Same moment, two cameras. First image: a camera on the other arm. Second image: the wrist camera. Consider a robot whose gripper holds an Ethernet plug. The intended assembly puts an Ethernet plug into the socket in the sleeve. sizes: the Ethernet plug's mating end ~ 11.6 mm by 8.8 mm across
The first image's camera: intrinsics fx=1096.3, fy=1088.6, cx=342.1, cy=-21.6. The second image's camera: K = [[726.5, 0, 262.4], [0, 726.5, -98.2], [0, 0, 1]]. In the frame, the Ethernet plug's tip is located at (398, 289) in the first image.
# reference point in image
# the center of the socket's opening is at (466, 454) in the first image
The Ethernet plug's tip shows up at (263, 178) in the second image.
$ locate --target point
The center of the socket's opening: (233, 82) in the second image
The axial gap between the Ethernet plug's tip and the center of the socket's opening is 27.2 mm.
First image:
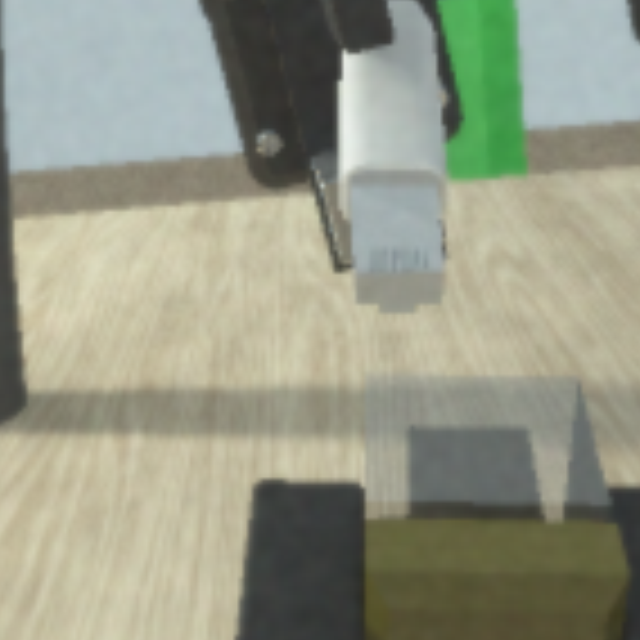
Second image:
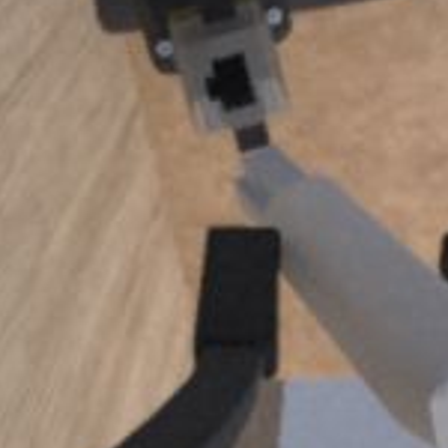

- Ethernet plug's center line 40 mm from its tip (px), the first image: (389, 78)
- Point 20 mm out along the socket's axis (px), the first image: (452, 328)
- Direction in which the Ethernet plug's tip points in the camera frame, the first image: [0.00, 0.61, -0.79]
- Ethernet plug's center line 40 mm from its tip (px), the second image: (395, 321)
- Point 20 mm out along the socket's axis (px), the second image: (247, 128)
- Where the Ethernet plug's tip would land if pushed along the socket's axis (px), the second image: (241, 108)
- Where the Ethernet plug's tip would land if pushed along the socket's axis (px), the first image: (406, 451)

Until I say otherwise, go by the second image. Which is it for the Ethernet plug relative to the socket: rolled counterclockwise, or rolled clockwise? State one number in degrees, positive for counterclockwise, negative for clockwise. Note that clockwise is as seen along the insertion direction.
-1

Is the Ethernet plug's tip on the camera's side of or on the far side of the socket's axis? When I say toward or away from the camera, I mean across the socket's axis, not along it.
Far side

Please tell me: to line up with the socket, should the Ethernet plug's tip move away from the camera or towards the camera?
Towards

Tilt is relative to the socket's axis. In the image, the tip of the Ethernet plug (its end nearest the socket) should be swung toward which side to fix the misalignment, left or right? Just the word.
right

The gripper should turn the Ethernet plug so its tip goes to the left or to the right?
So the tip goes to the right.
